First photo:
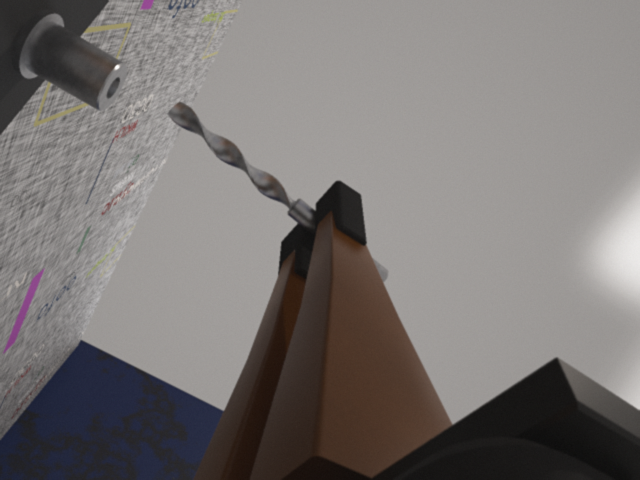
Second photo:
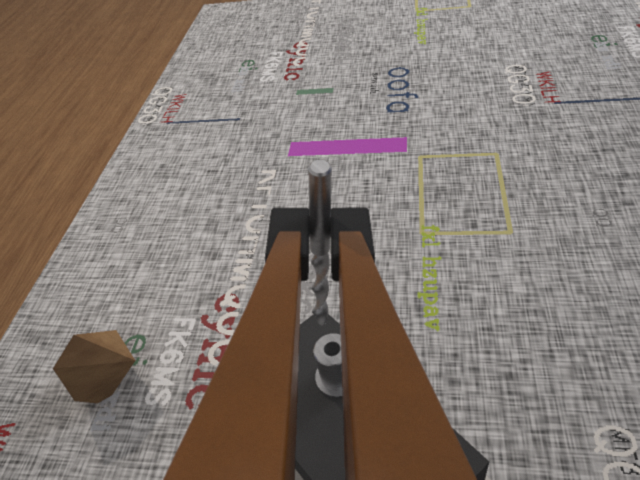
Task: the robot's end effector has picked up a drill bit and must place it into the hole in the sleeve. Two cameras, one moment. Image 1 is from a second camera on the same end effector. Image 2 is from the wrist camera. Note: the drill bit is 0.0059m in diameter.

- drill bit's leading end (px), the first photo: (173, 107)
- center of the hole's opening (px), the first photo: (113, 87)
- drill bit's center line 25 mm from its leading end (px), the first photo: (247, 168)
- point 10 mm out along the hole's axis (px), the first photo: (148, 108)
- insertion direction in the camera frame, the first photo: [-0.86, -0.49, -0.15]
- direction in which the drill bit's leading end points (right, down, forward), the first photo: [-0.77, -0.63, -0.14]
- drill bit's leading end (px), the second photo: (320, 319)
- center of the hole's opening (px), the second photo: (332, 348)
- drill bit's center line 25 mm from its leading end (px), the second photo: (320, 279)
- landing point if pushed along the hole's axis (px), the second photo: (325, 342)
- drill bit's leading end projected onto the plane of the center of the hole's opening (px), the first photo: (121, 77)
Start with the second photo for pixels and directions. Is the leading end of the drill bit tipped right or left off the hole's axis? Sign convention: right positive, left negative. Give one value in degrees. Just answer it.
-6.6
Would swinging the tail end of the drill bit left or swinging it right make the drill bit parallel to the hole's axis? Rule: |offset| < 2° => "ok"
left
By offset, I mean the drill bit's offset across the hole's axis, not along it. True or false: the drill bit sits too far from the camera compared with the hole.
True
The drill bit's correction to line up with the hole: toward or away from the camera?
Toward
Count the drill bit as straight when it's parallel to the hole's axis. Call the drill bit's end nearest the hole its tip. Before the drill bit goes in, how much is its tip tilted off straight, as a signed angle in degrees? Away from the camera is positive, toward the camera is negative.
+6.7°
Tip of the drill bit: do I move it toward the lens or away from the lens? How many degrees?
Toward the lens, 6.7°
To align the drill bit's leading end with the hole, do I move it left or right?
right
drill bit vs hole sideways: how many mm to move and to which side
1.9 mm, right
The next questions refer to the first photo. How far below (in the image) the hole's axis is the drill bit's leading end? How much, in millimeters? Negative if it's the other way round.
-3.5
